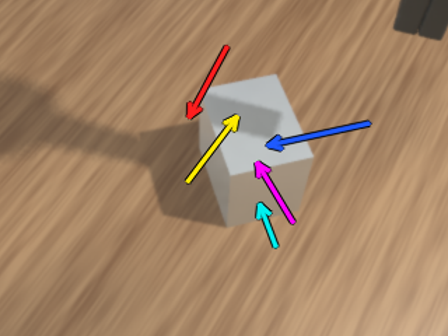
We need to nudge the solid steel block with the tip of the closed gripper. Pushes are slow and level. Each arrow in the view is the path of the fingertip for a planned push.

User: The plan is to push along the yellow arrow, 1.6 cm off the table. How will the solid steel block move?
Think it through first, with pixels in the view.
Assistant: The push goes from (187, 181) to (236, 117).
In the view, it goes mostly up.
The center of mass is at (250, 152). Projected to the push's height, it's at (249, 160).
The push's line passes left of the center of mass.
Pushing up, left of the center of mass, turns it clockwise.
Answer: It slides, and turns clockwise by about 40° (seen from above).
